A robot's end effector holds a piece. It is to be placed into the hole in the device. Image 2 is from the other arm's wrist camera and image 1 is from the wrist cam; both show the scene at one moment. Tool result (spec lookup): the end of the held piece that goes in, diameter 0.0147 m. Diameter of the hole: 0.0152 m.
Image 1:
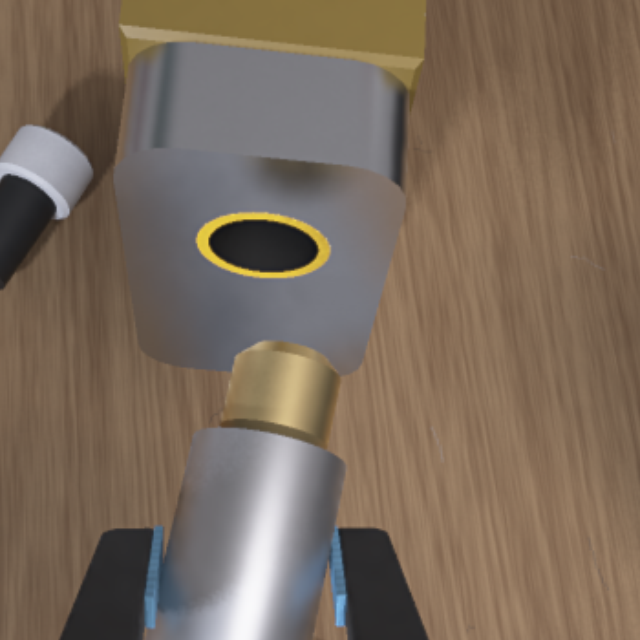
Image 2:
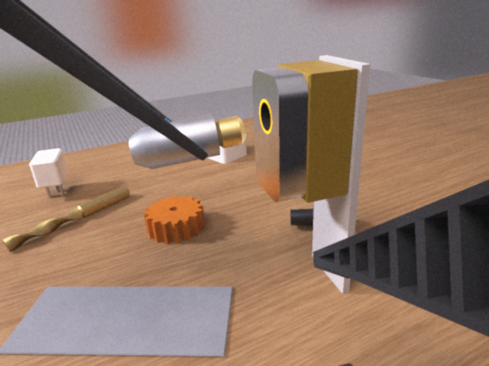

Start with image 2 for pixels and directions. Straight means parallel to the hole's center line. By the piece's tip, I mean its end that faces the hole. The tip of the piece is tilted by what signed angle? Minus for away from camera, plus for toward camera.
+9°
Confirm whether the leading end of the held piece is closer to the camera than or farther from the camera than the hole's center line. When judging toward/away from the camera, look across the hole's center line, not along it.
closer
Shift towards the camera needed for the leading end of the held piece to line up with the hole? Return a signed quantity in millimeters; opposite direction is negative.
-3.7
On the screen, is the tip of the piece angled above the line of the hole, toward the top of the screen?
Yes
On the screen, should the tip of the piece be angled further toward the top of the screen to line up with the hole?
No
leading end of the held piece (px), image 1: [291, 355]
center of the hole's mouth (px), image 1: [263, 246]
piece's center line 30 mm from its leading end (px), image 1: [244, 569]
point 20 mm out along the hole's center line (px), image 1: [252, 381]
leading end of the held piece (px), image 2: [243, 129]
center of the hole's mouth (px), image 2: [265, 116]
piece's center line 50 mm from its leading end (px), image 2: [144, 149]
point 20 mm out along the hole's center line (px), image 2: [229, 121]
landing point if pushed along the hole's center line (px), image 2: [269, 125]
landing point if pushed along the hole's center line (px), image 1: [298, 262]
